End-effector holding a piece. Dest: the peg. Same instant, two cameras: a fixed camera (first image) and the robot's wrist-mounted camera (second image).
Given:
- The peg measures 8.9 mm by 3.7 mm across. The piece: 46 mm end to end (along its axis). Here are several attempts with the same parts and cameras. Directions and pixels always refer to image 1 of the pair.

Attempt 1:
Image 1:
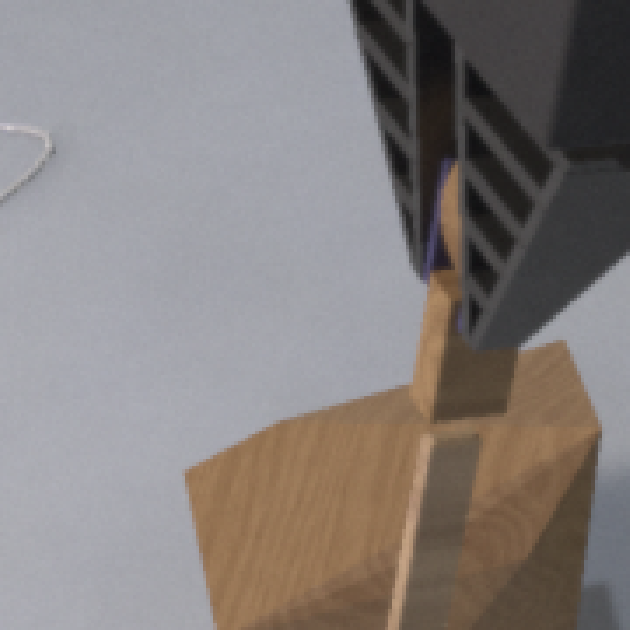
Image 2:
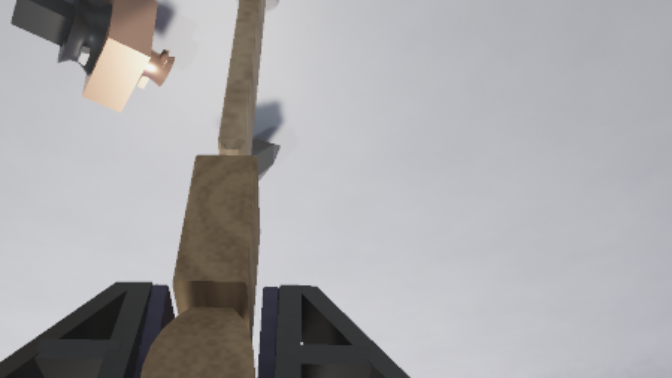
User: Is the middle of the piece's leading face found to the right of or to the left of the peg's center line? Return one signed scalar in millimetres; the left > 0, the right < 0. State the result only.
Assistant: 0.0

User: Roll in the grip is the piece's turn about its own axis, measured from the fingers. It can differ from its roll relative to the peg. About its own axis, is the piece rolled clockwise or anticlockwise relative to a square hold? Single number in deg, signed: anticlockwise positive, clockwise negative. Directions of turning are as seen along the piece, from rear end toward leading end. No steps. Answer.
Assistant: 0

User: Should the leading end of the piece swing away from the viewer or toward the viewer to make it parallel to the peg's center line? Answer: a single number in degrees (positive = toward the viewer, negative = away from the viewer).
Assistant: 0

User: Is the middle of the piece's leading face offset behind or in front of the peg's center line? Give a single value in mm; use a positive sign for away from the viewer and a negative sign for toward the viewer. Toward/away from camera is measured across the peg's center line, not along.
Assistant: 0.0

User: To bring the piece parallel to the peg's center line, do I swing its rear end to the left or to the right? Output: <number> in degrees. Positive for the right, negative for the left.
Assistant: 0

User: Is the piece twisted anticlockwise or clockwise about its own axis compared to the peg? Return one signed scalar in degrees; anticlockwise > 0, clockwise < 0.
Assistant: 0
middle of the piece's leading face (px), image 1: [458, 404]
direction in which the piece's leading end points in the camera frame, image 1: [-0.18, 0.80, 0.57]

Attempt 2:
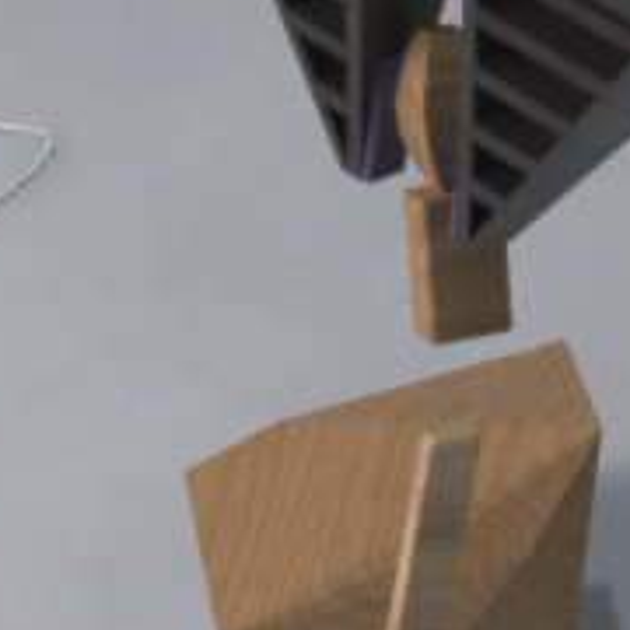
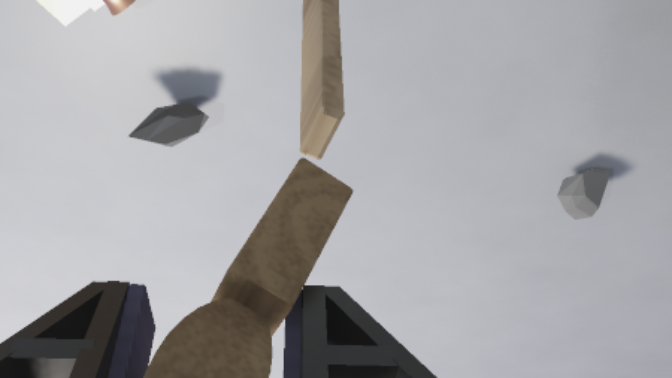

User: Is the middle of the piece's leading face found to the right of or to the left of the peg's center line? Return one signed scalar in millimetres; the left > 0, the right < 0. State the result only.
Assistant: 1.2

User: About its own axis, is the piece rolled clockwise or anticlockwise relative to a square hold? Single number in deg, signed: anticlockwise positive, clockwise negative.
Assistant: -24

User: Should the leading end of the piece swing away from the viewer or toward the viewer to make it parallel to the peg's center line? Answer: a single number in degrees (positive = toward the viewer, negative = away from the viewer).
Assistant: -14

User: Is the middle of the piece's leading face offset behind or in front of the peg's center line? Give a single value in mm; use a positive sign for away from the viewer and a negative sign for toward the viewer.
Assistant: 1.8

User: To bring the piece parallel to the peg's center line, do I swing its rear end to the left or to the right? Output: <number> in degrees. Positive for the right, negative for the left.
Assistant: 14

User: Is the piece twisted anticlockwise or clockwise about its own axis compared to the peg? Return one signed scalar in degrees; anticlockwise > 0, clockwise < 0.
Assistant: -1
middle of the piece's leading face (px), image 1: [463, 332]
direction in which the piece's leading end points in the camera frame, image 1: [0.05, 0.93, 0.35]

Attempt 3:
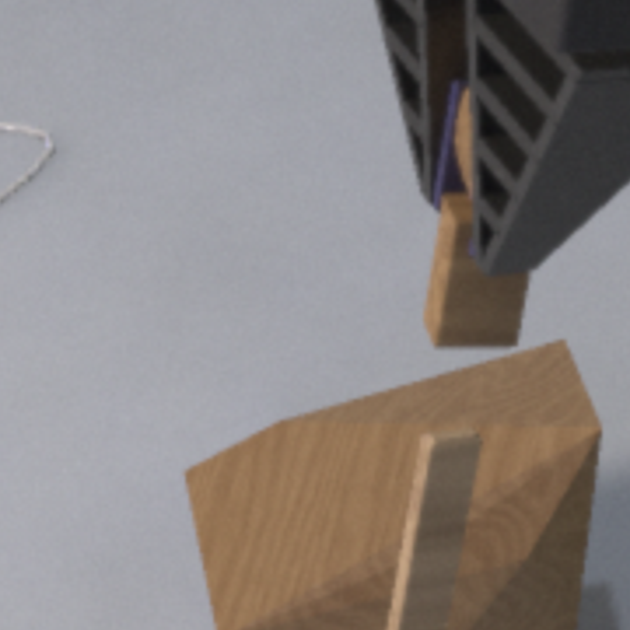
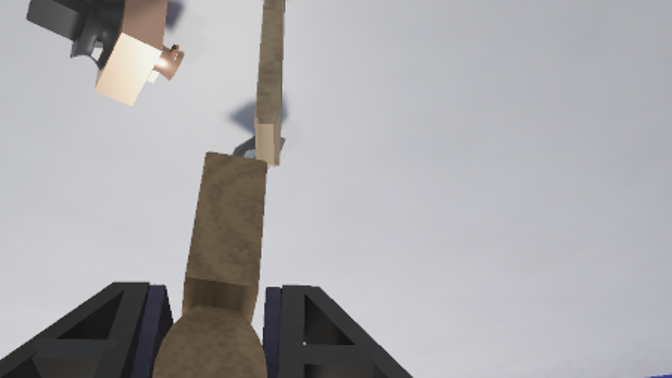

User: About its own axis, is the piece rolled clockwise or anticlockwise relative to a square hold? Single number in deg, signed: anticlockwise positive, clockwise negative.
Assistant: -10

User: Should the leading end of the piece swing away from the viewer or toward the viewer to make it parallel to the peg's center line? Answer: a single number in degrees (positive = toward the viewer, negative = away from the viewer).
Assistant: -1

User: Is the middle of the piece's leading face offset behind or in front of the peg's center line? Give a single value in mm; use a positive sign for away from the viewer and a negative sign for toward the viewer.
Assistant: 4.9

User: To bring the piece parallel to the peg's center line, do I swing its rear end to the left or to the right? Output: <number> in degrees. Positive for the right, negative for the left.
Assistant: 0

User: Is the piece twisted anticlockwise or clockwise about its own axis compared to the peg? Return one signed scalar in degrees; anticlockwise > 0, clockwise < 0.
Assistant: -10
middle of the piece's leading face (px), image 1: [469, 334]
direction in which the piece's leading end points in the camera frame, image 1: [-0.17, 0.81, 0.56]
